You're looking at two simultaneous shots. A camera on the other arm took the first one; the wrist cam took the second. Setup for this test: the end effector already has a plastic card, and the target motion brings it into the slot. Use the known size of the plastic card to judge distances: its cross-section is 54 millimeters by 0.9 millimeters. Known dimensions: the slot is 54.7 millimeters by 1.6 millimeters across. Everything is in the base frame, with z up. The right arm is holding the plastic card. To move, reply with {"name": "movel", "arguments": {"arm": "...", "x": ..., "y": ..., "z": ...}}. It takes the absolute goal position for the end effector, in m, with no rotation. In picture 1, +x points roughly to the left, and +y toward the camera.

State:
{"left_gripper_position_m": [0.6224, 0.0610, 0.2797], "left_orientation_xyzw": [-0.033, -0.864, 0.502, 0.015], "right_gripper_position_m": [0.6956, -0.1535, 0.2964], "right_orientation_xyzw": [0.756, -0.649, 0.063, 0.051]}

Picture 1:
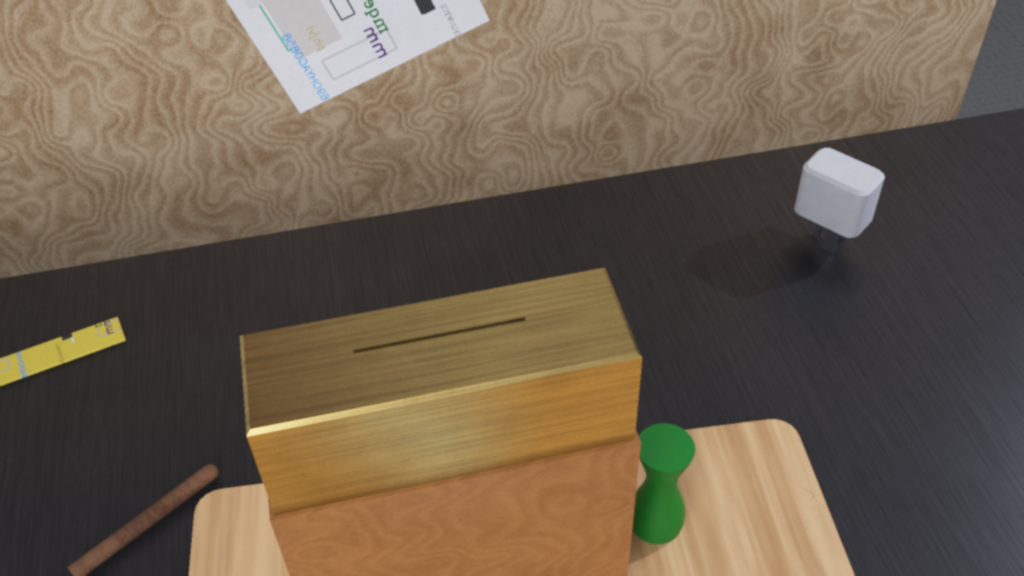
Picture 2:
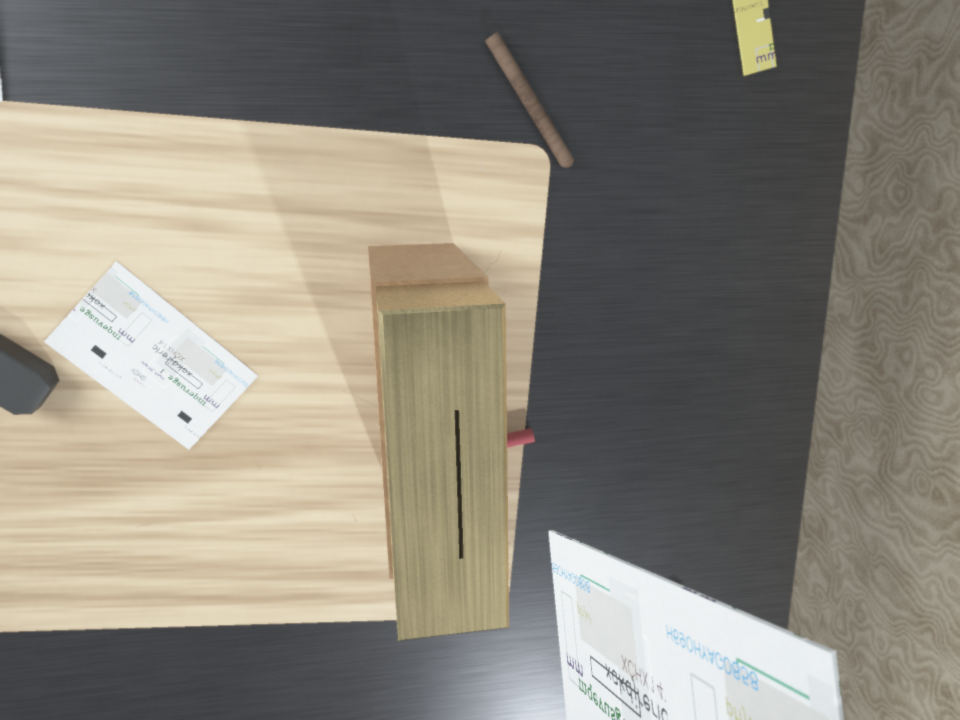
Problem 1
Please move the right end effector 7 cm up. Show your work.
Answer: Now at [0.6956, -0.1535, 0.2964]
Move by [0.0000, 0.0000, 0.0700]
x: 0.6956 + 0.0000 = 0.6956
y: -0.1535 + 0.0000 = -0.1535
z: 0.2964 + 0.0700 = 0.3664
Answer: {"name": "movel", "arguments": {"arm": "right", "x": 0.6956, "y": -0.1535, "z": 0.3664}}
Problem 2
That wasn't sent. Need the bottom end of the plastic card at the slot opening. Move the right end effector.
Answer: {"name": "movel", "arguments": {"arm": "right", "x": 0.6912, "y": -0.1435, "z": 0.2038}}
